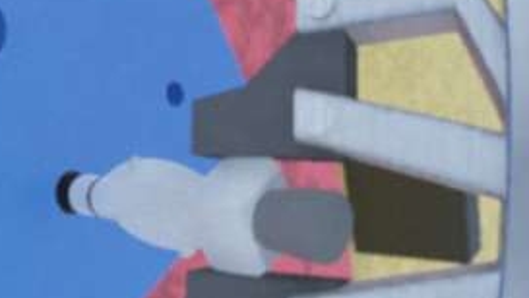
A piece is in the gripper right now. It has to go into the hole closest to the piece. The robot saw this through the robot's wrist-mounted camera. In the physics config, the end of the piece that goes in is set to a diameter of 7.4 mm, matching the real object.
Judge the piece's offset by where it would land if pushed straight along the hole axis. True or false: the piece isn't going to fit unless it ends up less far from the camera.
False
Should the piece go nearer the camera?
No
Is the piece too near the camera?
Yes
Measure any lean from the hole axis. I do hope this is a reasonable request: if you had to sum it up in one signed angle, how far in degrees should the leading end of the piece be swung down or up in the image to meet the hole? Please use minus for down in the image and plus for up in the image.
-2°
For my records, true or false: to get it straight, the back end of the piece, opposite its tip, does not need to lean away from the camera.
False
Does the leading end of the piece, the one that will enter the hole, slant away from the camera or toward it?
away
